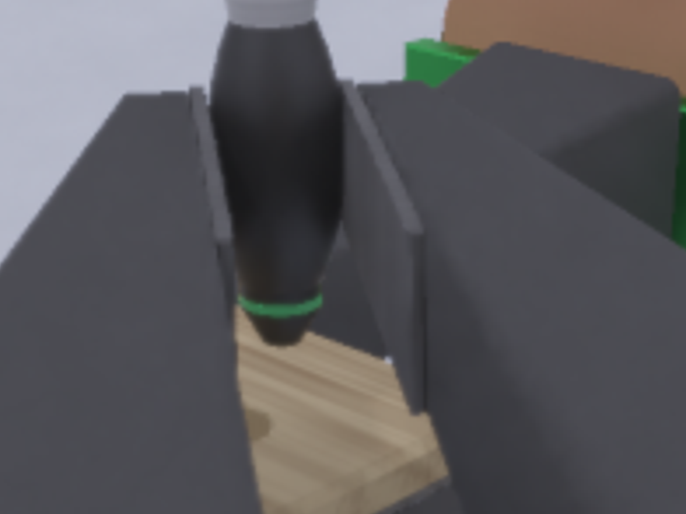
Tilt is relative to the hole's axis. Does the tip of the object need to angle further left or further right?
Further left

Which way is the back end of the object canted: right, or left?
It's canted left.

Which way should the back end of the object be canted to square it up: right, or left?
It should be canted right.

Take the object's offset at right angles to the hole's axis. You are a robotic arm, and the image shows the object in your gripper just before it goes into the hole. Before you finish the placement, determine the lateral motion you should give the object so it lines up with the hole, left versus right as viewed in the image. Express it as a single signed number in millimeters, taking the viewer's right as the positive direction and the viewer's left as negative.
-5 mm

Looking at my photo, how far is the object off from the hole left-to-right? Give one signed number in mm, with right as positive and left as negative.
+5 mm

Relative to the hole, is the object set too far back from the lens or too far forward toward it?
Too far forward toward the lens, 1 mm.

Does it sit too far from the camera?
No.
